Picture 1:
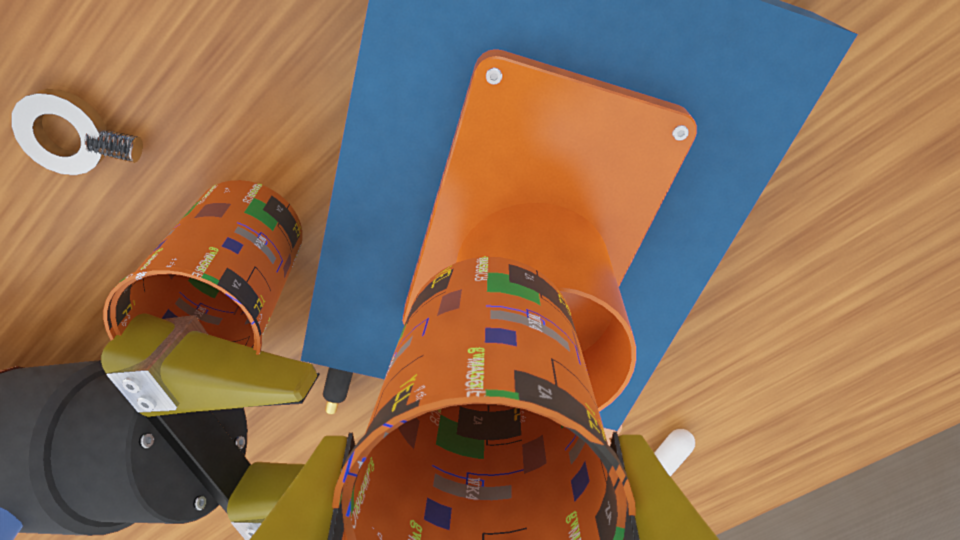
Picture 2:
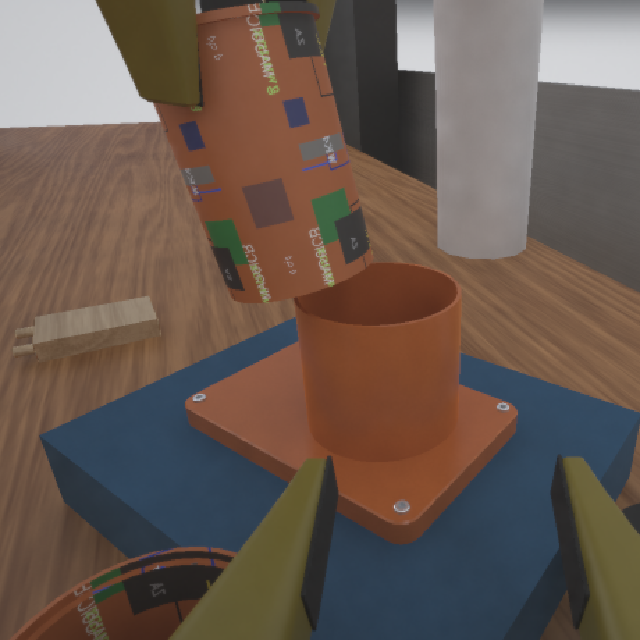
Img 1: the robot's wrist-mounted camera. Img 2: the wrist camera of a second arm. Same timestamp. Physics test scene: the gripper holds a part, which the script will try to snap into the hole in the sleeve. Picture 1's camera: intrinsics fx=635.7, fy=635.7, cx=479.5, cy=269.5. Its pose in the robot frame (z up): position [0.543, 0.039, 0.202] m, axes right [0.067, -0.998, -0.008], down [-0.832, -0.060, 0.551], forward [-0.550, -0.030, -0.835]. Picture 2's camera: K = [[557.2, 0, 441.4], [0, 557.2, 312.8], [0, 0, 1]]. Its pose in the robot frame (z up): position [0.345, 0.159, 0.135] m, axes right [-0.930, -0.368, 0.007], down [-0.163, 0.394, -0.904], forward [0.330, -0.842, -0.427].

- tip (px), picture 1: (489, 335)
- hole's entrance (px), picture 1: (542, 362)
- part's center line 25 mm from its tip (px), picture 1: (487, 386)
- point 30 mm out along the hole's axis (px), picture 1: (551, 445)
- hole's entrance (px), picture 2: (378, 290)
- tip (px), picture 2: (303, 273)
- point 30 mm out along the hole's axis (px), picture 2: (374, 196)
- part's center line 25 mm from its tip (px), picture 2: (276, 190)
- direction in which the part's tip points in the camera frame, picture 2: [0.20, 0.90, 0.38]
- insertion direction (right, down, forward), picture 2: [-0.01, 0.90, 0.43]
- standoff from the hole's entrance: 0.9 cm
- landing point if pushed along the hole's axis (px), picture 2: (306, 301)
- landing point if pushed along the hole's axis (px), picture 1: (489, 313)

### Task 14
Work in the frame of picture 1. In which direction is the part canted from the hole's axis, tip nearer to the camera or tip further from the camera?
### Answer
further

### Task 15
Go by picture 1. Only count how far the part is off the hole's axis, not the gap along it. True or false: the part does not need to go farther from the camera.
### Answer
False
